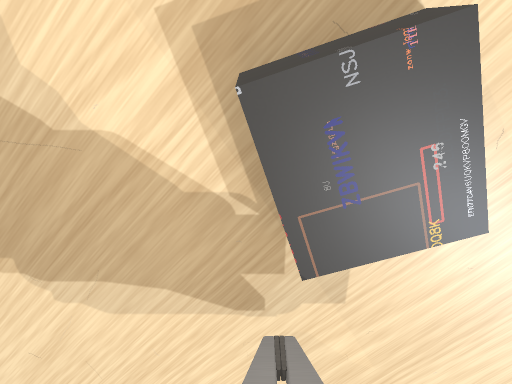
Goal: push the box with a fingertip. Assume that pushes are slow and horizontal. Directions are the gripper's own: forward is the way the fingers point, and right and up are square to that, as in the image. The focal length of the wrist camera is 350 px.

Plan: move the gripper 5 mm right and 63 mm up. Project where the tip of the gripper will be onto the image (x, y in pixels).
(300, 199)

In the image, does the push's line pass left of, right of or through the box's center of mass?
Left of it

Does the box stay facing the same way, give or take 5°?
No.
